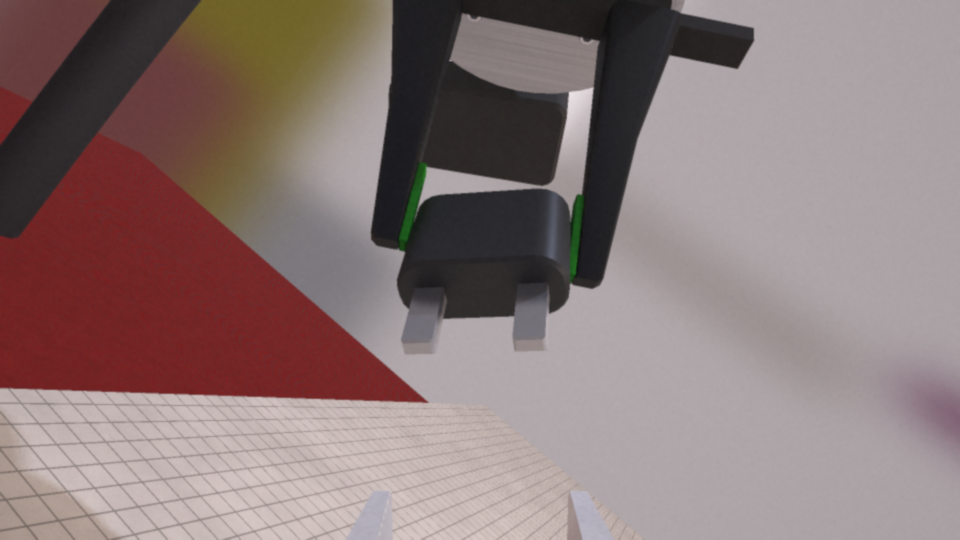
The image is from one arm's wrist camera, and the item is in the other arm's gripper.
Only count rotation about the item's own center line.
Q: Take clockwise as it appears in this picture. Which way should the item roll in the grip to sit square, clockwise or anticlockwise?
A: clockwise

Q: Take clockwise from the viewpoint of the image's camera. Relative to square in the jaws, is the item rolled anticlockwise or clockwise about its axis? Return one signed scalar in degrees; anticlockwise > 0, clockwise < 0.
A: 17

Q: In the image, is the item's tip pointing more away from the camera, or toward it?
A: toward

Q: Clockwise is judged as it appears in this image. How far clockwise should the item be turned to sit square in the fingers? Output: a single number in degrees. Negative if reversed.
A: 17

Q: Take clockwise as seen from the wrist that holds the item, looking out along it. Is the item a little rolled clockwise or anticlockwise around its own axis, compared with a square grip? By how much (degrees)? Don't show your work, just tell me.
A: clockwise, 17°
